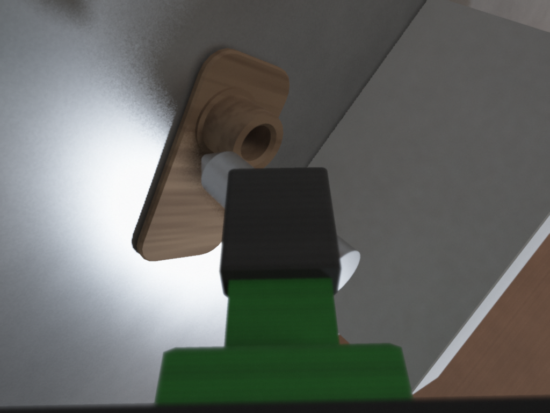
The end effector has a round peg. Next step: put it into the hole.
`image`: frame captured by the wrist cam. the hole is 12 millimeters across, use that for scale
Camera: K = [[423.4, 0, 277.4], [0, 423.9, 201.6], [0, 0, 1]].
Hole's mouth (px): (258, 145)
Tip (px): (205, 158)
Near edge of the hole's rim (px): (249, 137)
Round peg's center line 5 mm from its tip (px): (217, 168)
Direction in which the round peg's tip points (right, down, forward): [-0.65, -0.54, 0.54]
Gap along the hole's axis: 6.4 mm
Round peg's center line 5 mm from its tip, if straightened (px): (217, 168)
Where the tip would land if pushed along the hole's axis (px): (191, 146)
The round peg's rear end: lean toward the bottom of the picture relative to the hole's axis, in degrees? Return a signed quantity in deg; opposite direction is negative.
1
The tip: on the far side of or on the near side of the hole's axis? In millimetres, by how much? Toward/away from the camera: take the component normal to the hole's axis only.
Near side, 22.3 mm
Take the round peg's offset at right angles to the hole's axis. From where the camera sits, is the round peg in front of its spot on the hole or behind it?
in front
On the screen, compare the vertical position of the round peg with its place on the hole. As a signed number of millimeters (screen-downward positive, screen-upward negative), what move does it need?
-11.6 mm
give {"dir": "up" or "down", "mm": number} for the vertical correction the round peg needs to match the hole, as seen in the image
{"dir": "up", "mm": 11.6}
